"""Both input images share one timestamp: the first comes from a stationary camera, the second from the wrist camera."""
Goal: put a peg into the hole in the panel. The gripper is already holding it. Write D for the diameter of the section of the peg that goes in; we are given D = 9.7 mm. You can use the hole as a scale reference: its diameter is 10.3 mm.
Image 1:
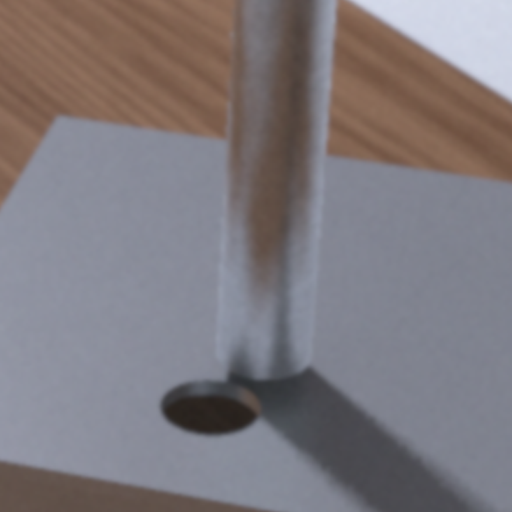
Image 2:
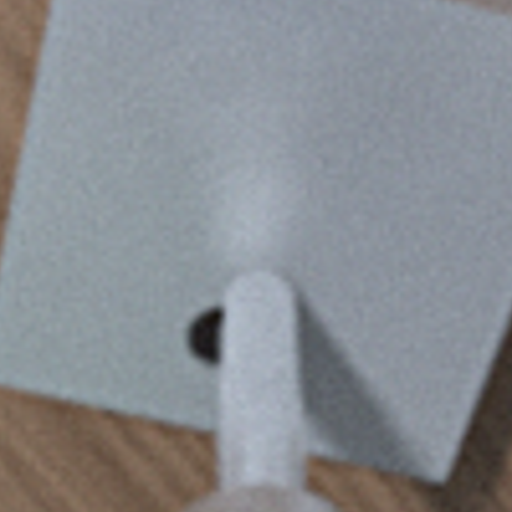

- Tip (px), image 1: [263, 353]
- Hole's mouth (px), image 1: [210, 407]
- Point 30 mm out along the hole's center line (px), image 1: [222, 152]
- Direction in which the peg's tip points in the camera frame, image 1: [0.04, 0.83, 0.55]
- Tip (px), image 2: [260, 302]
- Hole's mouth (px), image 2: [221, 338]
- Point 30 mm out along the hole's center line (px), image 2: [215, 461]
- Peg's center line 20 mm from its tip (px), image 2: [260, 378]
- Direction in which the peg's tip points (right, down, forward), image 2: [0.00, -0.44, 0.90]
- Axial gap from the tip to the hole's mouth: 2.2 mm
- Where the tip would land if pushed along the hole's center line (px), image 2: [260, 295]
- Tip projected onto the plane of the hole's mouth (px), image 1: [262, 371]
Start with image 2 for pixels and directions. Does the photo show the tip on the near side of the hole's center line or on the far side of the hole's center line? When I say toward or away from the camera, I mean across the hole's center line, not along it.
Near side
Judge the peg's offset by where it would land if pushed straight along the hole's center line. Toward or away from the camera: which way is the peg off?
Toward the camera
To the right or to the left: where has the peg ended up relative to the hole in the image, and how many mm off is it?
To the right, 5.3 mm
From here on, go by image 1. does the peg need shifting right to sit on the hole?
no
